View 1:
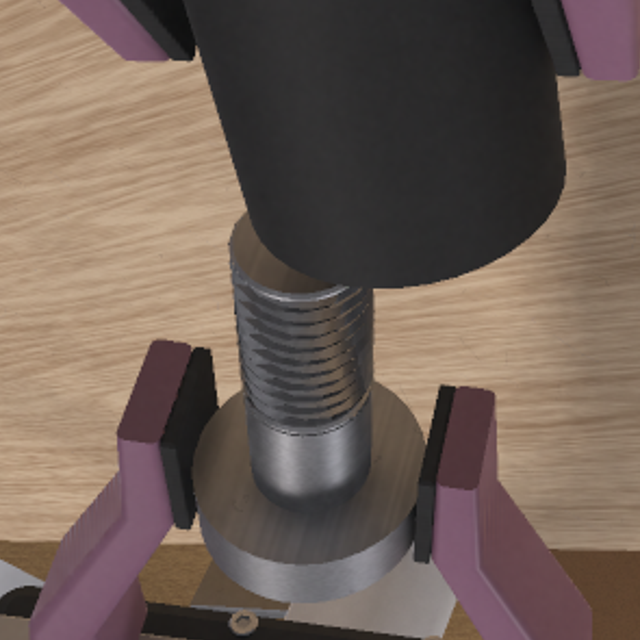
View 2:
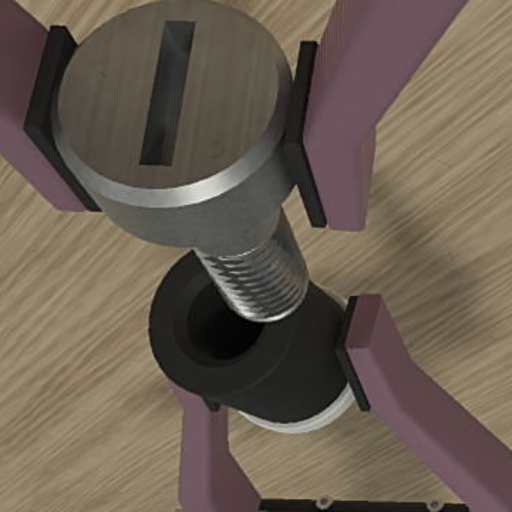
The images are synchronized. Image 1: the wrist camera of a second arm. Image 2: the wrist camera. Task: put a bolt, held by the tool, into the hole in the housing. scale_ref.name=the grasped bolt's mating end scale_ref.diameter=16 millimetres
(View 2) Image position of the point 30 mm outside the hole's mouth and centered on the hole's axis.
(138, 268)
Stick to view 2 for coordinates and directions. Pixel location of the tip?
(266, 283)
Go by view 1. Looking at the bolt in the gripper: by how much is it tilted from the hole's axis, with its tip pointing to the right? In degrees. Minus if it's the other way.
+8
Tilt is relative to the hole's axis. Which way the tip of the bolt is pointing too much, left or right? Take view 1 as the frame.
It points too much to the right.
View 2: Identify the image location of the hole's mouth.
(221, 315)
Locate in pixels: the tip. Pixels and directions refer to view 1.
(301, 241)
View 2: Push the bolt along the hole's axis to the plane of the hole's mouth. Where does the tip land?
(291, 301)
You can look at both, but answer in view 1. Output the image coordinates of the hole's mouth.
(409, 181)
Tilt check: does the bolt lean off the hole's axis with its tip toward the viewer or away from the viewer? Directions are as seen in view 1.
Toward
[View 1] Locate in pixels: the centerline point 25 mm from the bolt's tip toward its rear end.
(307, 368)
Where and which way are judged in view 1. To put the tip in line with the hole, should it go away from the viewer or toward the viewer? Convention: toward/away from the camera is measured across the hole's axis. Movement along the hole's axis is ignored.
Toward
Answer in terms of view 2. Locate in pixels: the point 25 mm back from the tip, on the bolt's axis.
(234, 220)
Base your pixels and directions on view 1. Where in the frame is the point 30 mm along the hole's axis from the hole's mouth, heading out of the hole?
(449, 376)
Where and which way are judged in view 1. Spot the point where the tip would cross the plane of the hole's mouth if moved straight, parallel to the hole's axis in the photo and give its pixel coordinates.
(279, 160)
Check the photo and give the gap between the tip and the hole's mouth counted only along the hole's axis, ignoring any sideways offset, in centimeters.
1.17 cm
